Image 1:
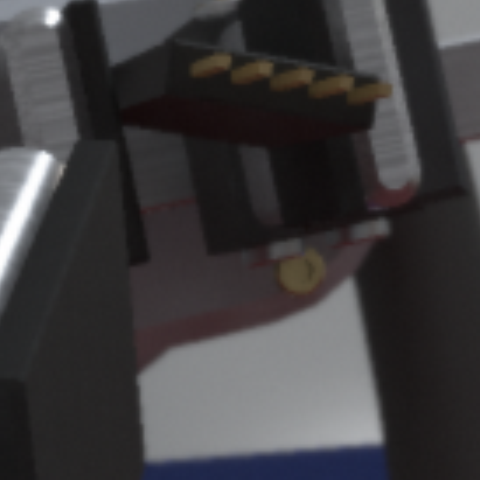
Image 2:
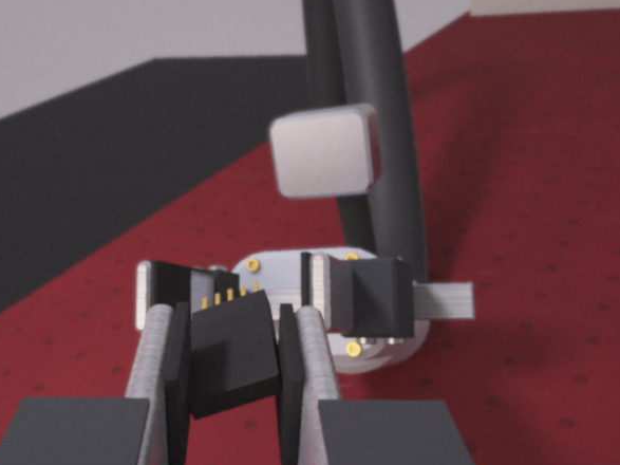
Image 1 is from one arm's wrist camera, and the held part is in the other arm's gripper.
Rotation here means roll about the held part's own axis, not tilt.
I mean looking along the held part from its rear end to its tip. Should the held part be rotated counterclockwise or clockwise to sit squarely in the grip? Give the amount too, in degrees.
20° clockwise
